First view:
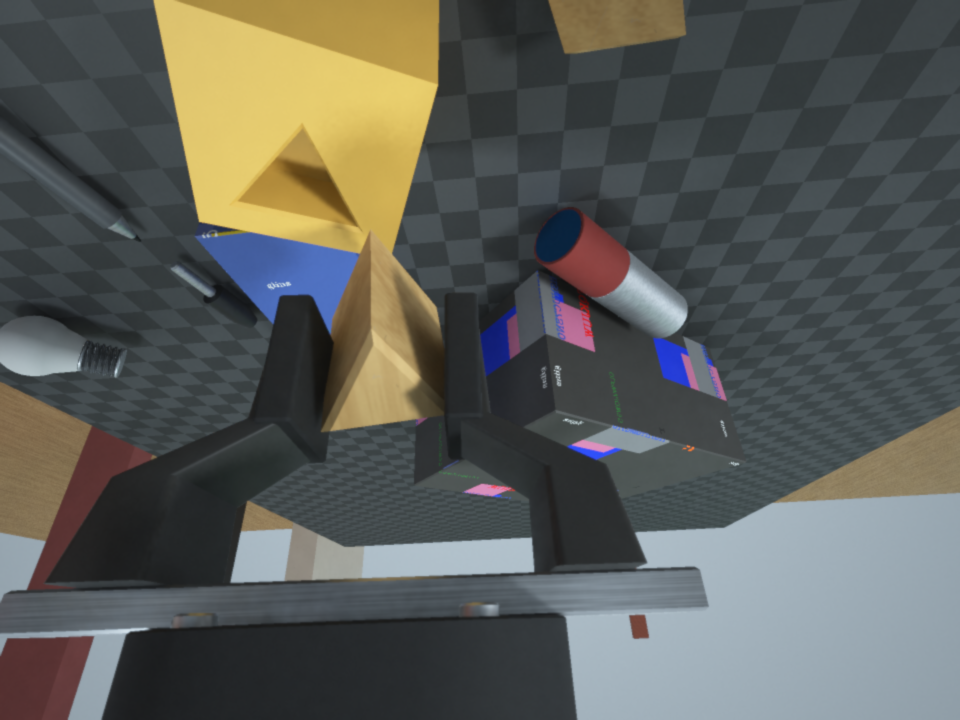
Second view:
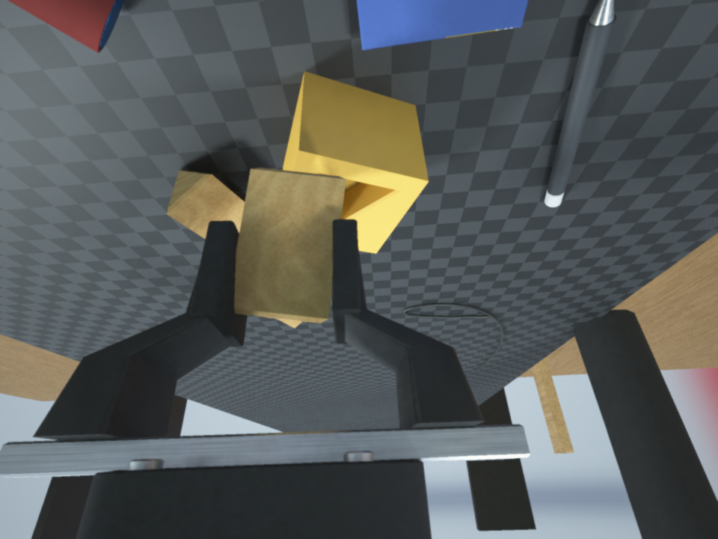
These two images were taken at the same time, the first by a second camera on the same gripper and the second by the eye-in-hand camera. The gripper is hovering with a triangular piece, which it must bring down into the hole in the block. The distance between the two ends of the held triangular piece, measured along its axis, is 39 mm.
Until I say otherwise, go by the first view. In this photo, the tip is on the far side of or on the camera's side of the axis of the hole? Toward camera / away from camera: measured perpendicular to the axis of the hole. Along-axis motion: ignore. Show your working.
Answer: The first view: tip at (380, 284), hole at (300, 192)
The second view: tip at (302, 181), hole at (353, 198)
Let g be the gap along the axis, d the offset away from the first view's camera, and s the offset to the right in the first view
s ≈ 20.1 mm
In the first view it looks 14.8 mm out along the axis: 0.69 g + 0.72 d - 0.09 s = 14.8
In the second view it looks -5.3 mm out along the axis: 0.76 g - 0.61 d - 0.22 s = -5.3
Solving: g = 9.8 mm, d = 13.7 mm
Final answer: Far side
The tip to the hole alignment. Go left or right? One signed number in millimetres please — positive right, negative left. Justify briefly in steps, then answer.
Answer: Tip at (380, 284), hole at (300, 192)
Gap along the axis ≈ 10.0 mm
Pushed straight in, it lands at (383, 253)
Its miss has a component of 90.8 px right
Scale that way ≈ 4.52 px/mm
Offset = 90.8 / 4.52 = 20.1 mm
Final answer: -20.1
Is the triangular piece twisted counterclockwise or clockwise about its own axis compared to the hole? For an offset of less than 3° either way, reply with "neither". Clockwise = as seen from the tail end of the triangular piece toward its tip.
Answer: Counterclockwise
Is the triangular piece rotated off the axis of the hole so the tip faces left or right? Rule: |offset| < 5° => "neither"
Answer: neither
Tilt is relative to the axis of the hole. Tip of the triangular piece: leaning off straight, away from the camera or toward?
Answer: Away
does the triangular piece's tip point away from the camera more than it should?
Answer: yes
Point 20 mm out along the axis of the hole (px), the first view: (284, 263)
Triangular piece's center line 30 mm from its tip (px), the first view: (383, 365)
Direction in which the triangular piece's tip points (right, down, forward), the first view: [-0.17, -0.63, 0.75]
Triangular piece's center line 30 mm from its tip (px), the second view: (287, 284)
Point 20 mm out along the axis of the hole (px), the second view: (354, 246)
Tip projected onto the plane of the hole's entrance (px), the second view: (304, 156)
